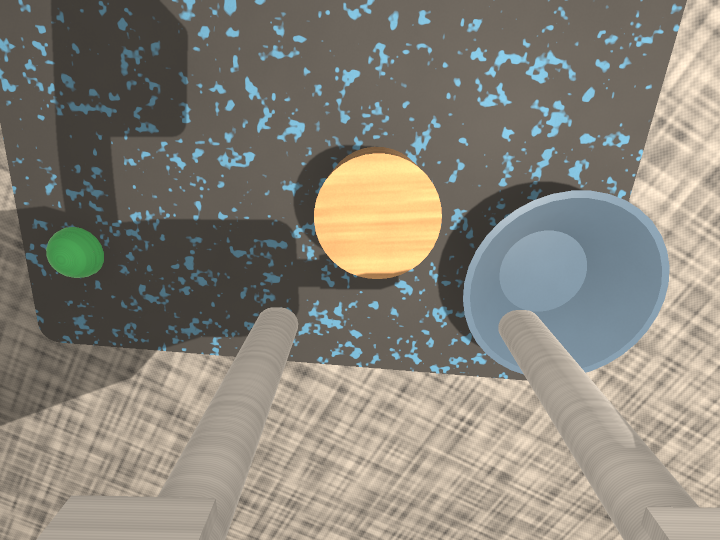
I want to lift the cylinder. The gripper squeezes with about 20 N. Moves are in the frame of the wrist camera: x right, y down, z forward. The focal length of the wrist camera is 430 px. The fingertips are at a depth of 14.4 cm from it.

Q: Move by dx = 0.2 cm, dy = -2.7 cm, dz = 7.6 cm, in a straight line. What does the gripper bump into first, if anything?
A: The bowl

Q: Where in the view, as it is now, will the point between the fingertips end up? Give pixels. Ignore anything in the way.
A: (388, 253)
